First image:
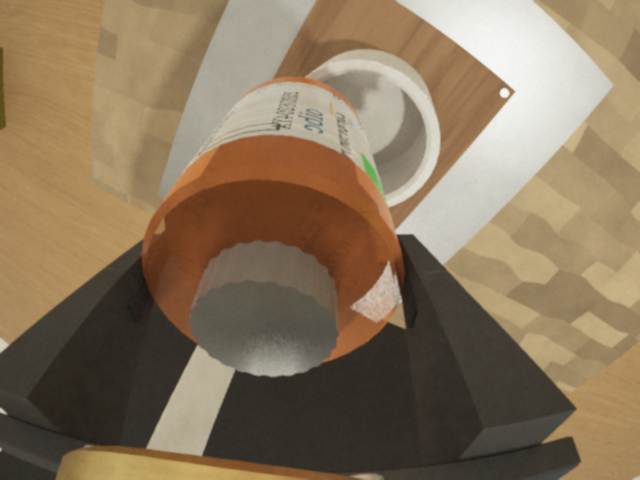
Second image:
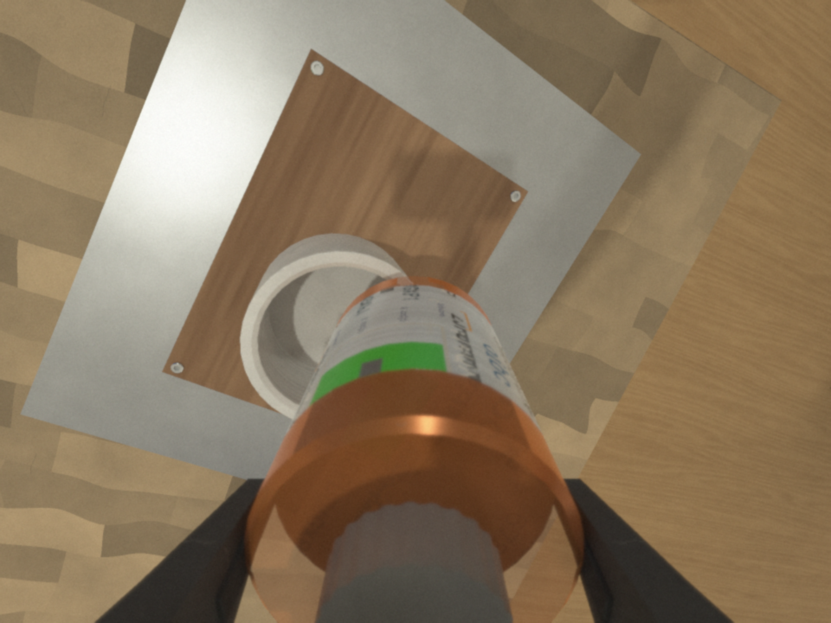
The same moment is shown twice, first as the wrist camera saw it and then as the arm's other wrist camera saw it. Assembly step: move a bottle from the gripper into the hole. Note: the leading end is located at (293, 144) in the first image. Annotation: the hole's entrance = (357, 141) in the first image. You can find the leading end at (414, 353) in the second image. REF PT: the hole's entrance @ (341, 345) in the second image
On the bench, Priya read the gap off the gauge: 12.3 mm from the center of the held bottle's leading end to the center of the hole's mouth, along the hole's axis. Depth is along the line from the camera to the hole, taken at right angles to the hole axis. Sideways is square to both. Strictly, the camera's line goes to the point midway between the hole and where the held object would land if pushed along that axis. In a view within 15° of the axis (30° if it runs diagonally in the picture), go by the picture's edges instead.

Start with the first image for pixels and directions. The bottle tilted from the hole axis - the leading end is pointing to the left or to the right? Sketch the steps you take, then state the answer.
Leading end at (293, 144)
50 mm back along its center line: (283, 199)
If it were straight, that would be at (253, 199)
The difference has a component of 27.4 px to the right
At about 2.99 px/mm, that's 27.4 / 2.99 = 9.2 mm
Its tail end leans asin(9.2 / 50) = 11° that way, so its leading end points to the left
=> Left
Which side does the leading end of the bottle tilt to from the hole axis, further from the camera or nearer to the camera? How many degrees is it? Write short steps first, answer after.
Leading end at (293, 144)
50 mm back along its center line: (283, 199)
If it were straight, that would be at (253, 199)
The difference has a component of 12.2 px nearer to the camera
At about 2.44 px/mm, that's 12.2 / 2.44 = 5.0 mm
Its tail end leans asin(5.0 / 50) = 6° that way, so its leading end points further from the camera
=> Further, 6°
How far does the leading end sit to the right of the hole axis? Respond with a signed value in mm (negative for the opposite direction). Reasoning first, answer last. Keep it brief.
Leading end at (293, 144), hole at (357, 141)
Gap along the axis ≈ 12.3 mm
Pushed straight in, it lands at (300, 135)
Its miss has a component of 52.8 px to the left
Scale that way ≈ 2.12 px/mm
Offset = 52.8 / 2.12 = 24.9 mm
=> -24.9
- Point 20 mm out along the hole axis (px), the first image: (352, 157)
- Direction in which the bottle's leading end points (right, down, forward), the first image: [0.00, -0.59, 0.81]
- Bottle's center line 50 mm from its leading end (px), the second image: (414, 428)
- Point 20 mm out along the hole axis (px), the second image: (344, 367)
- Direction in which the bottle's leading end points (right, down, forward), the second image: [0.00, -0.32, 0.95]
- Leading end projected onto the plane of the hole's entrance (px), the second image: (408, 341)
